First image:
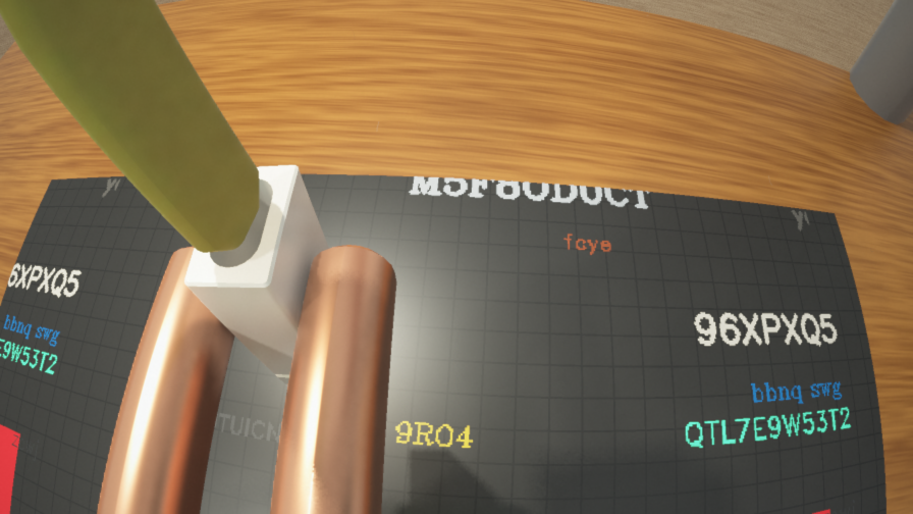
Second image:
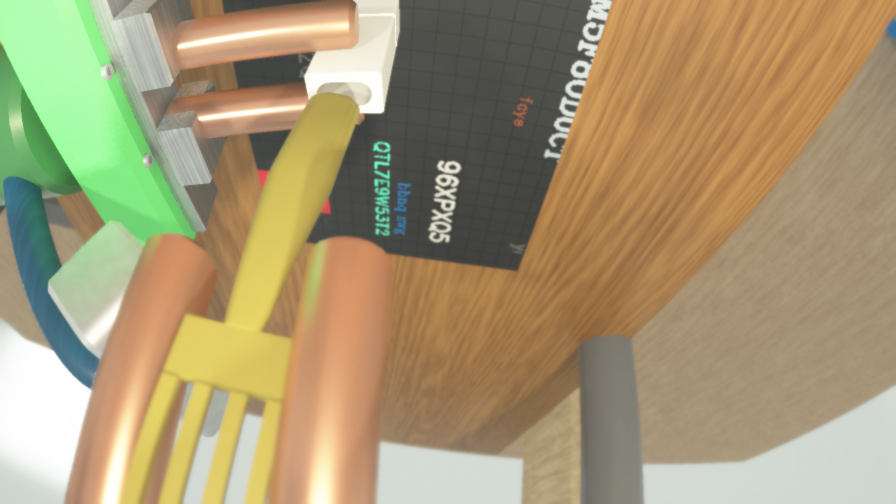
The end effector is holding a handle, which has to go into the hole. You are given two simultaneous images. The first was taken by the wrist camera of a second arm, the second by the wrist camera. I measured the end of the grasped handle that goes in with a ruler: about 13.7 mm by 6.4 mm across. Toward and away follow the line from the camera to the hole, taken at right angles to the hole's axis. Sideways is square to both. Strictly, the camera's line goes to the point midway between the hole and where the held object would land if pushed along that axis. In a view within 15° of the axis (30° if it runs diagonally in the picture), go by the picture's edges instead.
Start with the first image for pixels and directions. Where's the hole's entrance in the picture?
(241, 220)
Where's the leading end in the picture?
(240, 223)
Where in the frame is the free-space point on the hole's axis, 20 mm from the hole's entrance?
(181, 110)
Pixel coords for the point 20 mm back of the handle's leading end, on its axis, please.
(157, 117)
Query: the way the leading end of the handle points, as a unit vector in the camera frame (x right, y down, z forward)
[0.12, 0.50, 0.86]
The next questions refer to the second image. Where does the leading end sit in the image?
(337, 100)
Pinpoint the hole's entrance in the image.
(344, 94)
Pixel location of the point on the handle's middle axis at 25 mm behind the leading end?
(312, 152)
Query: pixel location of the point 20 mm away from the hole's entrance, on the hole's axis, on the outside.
(329, 141)
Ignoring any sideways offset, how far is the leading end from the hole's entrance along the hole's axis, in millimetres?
1.4 mm
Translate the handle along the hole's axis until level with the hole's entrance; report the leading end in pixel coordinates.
(338, 97)
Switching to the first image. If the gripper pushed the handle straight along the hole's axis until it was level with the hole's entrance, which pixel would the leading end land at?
(244, 229)
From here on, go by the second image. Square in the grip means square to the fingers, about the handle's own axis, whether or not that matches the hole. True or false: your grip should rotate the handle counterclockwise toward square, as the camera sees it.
True
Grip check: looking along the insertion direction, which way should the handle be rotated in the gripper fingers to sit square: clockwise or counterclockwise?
Counterclockwise
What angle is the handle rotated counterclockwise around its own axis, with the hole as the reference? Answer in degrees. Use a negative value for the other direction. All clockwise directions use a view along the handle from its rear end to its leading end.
-13
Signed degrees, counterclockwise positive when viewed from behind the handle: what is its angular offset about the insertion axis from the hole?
-13
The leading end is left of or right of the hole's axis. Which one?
Left
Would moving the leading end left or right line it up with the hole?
Right
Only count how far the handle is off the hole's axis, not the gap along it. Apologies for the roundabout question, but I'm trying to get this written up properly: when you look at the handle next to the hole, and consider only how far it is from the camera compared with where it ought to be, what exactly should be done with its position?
Move it closer to the camera
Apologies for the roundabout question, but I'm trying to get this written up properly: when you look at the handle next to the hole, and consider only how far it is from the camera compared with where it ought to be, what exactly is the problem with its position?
It's too far from the camera
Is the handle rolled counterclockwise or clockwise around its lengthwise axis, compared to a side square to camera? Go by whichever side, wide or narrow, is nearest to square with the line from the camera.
Counterclockwise
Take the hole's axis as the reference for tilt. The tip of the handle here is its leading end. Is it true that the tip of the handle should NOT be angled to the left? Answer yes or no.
no
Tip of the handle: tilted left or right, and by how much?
Right by 4°
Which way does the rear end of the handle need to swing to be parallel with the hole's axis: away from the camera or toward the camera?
Away
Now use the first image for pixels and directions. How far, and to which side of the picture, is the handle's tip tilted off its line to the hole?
7° to the right
